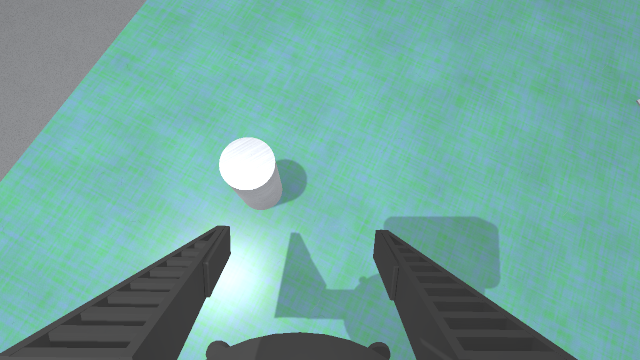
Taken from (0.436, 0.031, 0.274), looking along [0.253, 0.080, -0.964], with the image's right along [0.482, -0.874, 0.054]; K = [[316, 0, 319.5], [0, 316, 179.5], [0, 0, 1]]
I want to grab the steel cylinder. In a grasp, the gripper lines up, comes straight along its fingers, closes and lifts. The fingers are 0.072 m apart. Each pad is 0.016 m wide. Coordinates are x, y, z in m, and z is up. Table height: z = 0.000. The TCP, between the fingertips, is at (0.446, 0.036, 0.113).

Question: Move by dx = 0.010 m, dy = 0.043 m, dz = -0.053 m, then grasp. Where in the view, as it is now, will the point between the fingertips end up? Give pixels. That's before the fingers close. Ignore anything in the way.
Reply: (255, 203)

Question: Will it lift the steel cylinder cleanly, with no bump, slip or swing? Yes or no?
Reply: No

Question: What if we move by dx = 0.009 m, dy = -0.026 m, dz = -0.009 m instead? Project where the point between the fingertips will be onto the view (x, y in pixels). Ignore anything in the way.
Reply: (353, 251)

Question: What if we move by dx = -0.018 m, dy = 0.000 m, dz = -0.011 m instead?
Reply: (286, 273)

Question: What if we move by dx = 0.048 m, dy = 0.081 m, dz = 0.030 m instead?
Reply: (203, 62)

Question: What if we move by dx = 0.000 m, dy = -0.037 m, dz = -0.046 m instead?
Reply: (353, 275)

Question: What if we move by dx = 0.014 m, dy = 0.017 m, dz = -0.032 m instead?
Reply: (289, 211)

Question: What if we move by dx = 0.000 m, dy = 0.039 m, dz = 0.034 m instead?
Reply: (220, 189)

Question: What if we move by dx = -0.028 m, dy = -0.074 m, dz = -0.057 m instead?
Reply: (382, 344)
